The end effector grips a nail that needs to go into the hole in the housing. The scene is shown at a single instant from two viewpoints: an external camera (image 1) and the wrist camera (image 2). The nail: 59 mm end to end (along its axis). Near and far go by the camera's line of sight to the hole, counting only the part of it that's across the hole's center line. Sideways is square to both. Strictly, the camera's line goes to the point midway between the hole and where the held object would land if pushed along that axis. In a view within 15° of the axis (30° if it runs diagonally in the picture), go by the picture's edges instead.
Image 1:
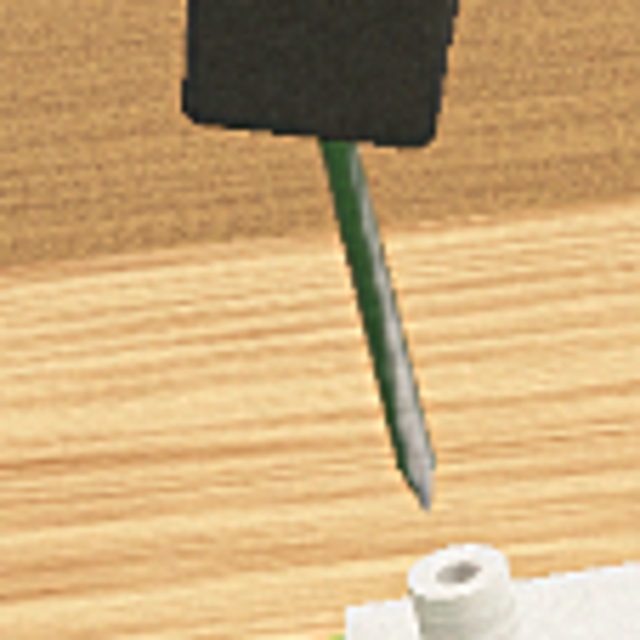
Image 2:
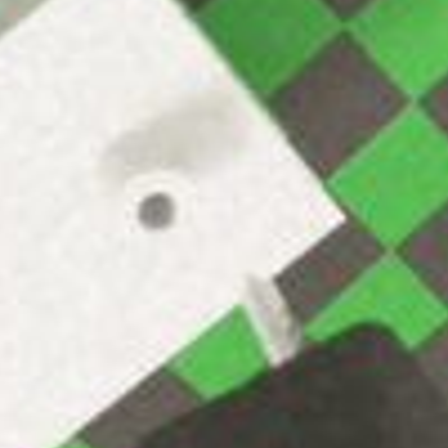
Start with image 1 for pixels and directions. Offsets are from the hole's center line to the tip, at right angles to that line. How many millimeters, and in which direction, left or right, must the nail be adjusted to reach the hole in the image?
0.9 mm, right

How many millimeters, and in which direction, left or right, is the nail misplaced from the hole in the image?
0.9 mm, left

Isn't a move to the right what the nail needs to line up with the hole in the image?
Yes

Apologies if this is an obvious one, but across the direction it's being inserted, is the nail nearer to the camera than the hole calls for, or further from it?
further

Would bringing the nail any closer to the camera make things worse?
No

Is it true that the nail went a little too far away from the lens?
Yes
